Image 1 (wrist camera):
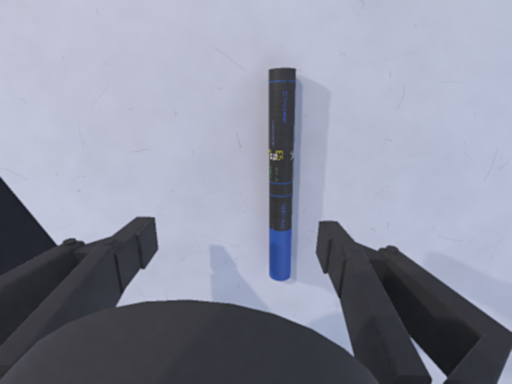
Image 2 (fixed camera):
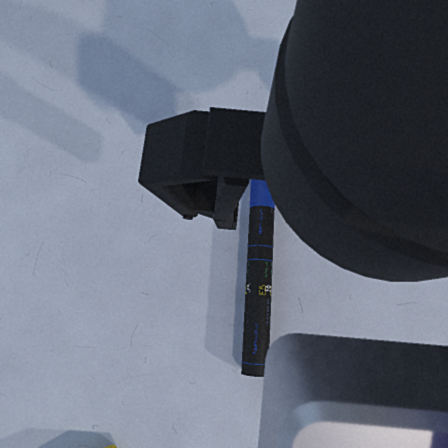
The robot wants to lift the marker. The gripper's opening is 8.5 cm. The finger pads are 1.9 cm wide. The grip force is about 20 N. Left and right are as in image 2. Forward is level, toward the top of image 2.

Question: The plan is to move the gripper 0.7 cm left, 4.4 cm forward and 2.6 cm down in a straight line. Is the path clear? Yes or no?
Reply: Yes
